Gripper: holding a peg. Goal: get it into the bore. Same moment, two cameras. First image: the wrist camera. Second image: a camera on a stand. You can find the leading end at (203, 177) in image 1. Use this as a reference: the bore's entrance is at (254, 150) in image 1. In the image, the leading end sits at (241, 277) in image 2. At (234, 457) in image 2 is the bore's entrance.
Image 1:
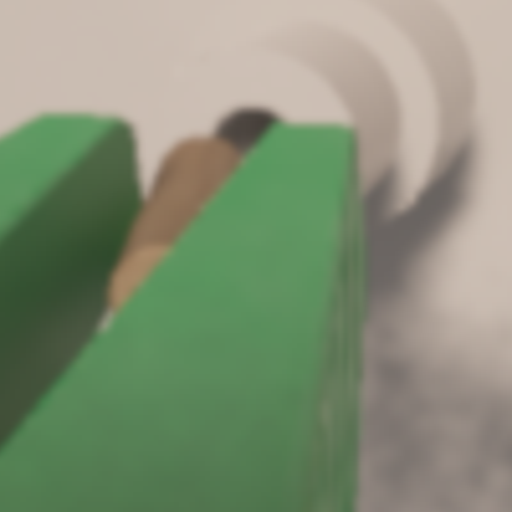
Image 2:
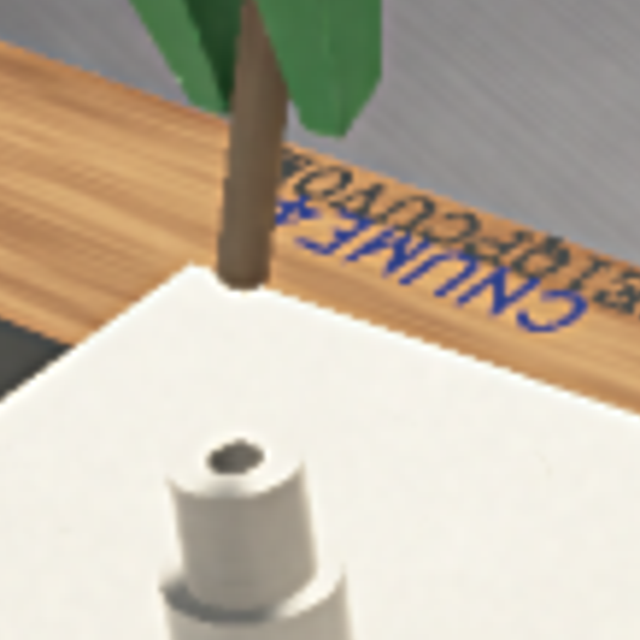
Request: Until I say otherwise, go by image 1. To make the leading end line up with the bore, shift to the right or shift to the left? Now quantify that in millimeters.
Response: Left, 2.0 mm
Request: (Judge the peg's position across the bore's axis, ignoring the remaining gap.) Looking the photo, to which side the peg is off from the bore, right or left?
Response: Right
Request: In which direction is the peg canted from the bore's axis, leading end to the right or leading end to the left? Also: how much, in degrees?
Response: Left, 13 deg
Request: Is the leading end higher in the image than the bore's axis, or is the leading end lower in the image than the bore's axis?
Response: Higher
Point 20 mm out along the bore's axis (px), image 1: (133, 230)
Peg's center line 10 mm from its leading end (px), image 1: (191, 216)
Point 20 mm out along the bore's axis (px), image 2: (200, 232)
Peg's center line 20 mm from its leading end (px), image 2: (266, 52)
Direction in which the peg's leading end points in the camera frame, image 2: [-0.15, 0.77, 0.61]
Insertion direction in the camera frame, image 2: [0.07, 0.83, 0.56]
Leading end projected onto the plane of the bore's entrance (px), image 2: (267, 450)
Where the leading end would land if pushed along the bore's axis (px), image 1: (290, 120)
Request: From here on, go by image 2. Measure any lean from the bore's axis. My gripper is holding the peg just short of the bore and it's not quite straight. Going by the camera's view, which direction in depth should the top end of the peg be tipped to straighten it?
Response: Away from the camera
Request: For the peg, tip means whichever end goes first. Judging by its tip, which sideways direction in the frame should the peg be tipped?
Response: Right
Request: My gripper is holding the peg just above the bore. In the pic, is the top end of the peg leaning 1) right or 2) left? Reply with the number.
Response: 1
